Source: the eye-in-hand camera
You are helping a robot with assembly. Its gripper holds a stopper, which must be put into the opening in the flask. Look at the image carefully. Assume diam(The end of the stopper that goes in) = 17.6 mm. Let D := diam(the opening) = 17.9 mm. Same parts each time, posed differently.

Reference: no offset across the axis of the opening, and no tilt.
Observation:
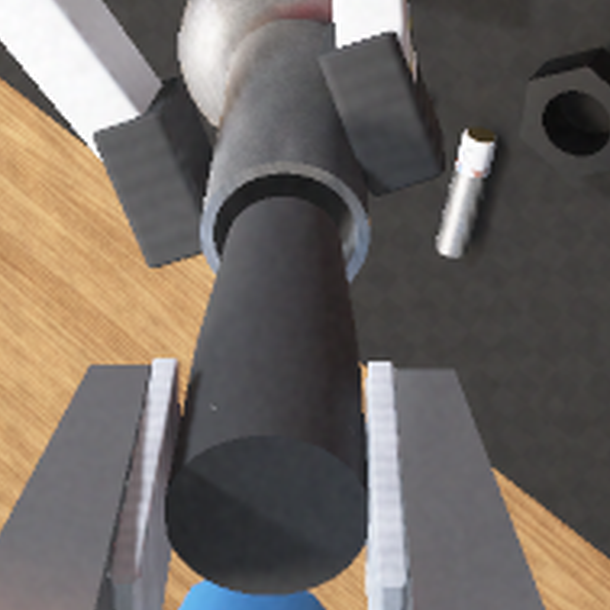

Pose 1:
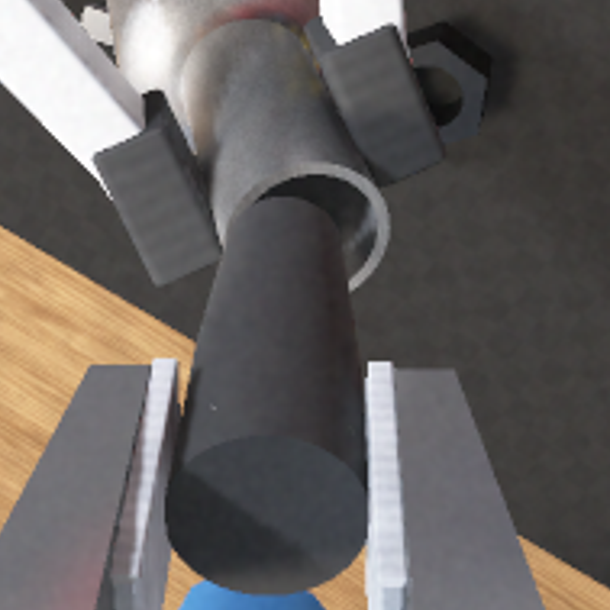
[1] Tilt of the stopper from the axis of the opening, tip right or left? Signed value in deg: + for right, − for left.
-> 12.1
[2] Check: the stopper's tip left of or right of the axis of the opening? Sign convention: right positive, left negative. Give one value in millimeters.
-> -3
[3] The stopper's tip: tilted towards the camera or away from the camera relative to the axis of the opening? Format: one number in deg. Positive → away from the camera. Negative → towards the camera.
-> 4.3
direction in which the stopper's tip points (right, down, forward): [0.00, -0.40, 0.92]

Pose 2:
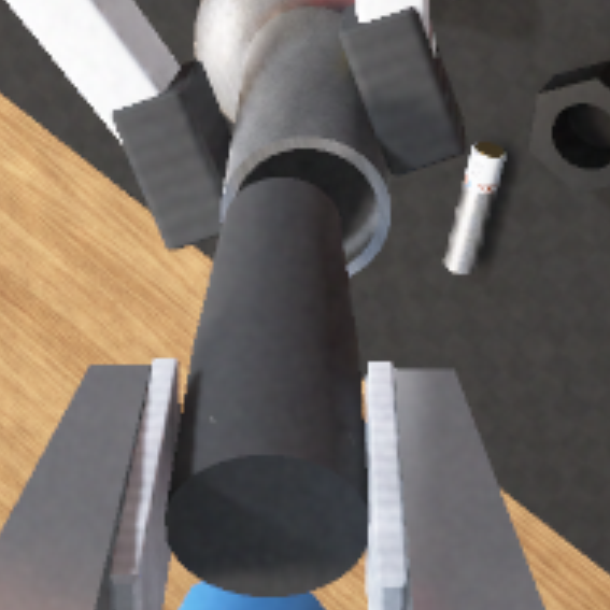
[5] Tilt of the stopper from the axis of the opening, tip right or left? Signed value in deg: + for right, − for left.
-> -0.7
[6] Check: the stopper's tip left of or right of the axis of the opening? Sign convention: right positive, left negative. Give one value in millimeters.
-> -3
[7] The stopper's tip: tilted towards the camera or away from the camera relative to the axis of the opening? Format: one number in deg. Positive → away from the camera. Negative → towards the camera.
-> -7.5
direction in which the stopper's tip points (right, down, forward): [-0.01, -0.49, 0.87]

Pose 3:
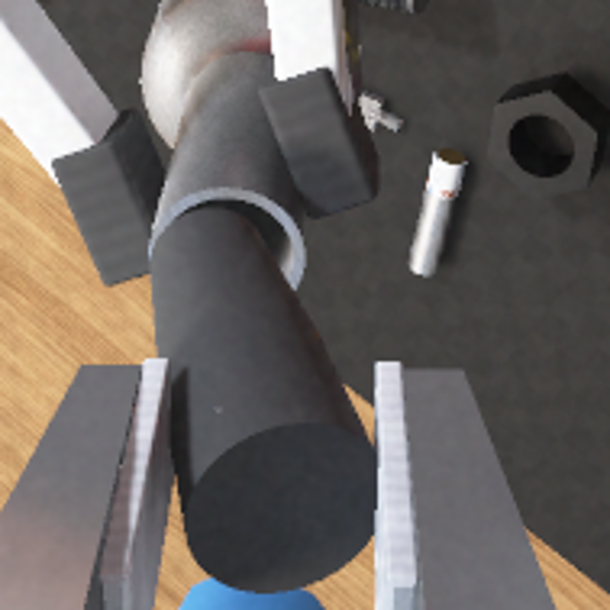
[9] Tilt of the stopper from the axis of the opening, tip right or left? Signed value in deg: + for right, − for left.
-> -14.0
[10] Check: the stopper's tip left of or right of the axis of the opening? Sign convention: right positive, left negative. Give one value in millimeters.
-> -2
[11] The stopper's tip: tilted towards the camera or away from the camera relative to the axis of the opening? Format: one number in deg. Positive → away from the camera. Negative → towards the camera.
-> 3.9
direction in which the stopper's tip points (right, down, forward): [-0.25, -0.35, 0.90]
